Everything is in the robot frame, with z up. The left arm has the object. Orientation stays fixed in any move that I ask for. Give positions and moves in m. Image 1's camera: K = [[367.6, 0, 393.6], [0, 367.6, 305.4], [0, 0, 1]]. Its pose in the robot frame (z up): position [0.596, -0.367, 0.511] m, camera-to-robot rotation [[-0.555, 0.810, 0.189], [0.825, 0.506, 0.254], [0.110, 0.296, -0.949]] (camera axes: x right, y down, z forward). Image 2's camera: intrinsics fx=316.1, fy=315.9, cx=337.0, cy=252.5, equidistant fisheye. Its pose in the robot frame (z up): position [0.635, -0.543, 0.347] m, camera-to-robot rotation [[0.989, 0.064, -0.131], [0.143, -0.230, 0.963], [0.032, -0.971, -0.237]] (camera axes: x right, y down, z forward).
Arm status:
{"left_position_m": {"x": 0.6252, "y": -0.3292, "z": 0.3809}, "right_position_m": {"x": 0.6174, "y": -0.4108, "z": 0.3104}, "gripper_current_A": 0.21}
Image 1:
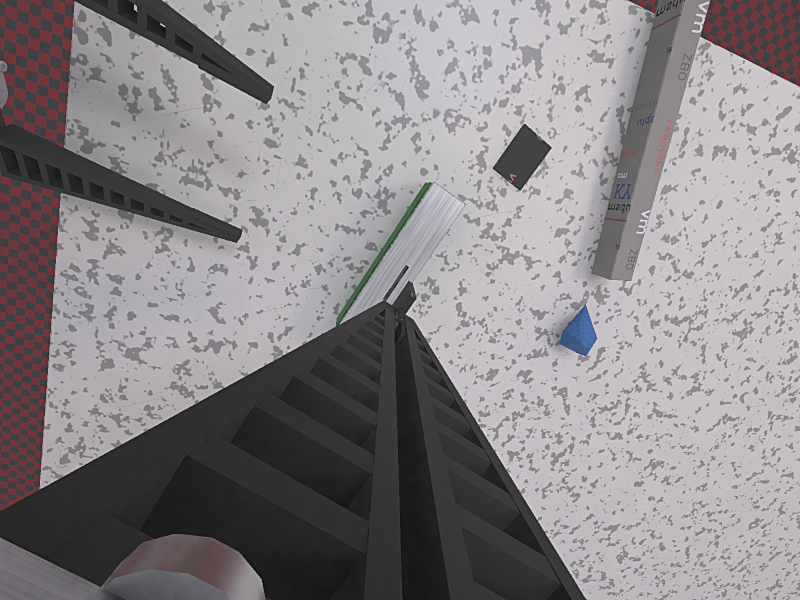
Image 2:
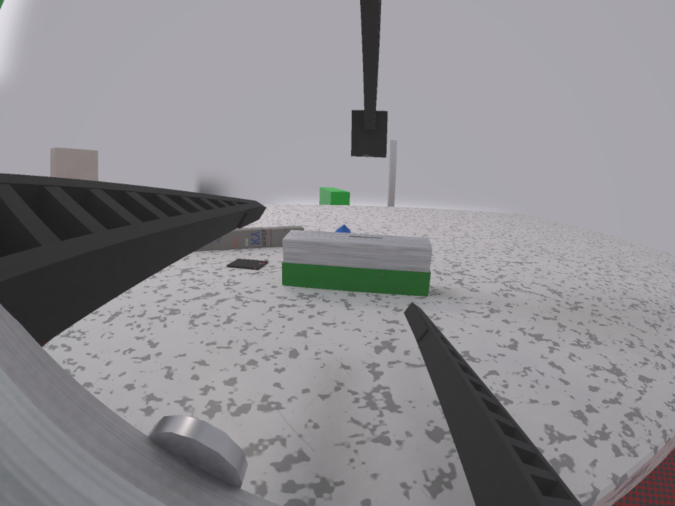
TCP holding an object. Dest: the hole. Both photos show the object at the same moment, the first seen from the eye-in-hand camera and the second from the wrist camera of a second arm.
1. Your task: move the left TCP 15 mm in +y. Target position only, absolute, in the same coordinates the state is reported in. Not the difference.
{"x": 0.6252, "y": -0.3142, "z": 0.3809}

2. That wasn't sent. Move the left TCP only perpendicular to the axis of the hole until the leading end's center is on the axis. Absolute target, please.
{"x": 0.6252, "y": -0.3292, "z": 0.3809}
